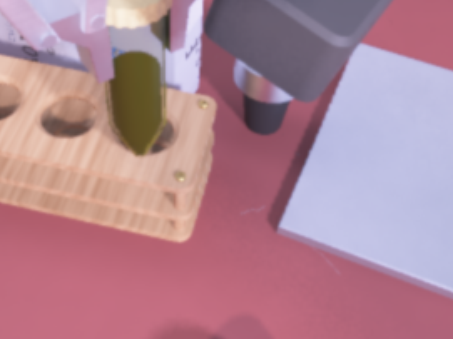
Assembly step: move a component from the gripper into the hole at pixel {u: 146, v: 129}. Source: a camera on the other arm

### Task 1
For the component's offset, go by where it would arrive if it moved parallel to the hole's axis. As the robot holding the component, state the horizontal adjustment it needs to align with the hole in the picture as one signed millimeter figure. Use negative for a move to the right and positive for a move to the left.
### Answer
-2.7 mm
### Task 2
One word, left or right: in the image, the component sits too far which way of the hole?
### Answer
left
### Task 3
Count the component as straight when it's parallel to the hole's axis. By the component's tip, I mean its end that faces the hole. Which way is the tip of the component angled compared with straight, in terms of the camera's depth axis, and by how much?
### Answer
Toward the camera, 2°
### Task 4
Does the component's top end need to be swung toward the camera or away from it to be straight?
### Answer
The top end needs to be swung toward the camera.
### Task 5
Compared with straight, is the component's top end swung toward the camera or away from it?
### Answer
The top end is swung away from the camera.
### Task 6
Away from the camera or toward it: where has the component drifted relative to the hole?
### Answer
Toward it
